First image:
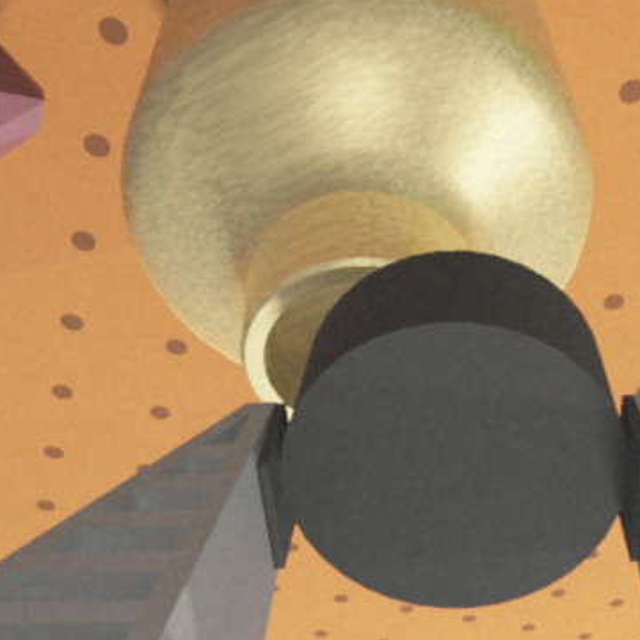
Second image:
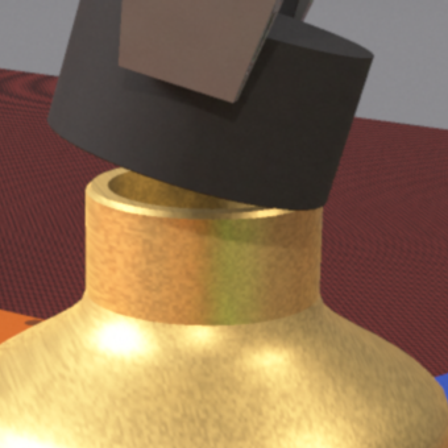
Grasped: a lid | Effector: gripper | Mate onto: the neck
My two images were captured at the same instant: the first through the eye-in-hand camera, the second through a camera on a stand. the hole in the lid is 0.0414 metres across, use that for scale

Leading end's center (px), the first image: (455, 390)
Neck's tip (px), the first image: (366, 363)
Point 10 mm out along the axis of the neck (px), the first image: (367, 407)
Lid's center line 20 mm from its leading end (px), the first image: (454, 462)
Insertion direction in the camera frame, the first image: [-0.08, -0.74, 0.67]
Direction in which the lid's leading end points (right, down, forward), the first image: [0.00, -0.54, 0.84]
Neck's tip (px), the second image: (204, 185)
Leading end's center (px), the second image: (187, 160)
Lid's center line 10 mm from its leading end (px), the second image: (205, 100)
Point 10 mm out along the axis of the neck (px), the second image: (205, 126)
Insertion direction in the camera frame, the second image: [-0.02, 0.95, 0.30]
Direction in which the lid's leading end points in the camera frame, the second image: [-0.28, 0.92, 0.26]
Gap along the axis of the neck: 7.1 mm
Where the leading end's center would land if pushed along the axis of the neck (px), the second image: (186, 204)
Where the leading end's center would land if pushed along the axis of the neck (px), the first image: (451, 359)
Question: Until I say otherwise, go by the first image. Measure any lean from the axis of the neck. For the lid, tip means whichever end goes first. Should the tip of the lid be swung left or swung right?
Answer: It should be swung left.
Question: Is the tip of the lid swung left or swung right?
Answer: It's swung right.
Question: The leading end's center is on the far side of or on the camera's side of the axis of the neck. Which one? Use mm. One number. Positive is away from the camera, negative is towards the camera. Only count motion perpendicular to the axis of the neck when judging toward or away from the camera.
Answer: 0.5
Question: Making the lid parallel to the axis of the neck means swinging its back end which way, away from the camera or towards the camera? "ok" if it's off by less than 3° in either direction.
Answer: Away
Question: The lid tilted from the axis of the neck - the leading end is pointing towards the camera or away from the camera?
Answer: Away
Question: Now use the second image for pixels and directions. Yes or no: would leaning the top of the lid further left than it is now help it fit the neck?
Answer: yes
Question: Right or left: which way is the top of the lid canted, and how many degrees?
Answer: Right, 16 degrees
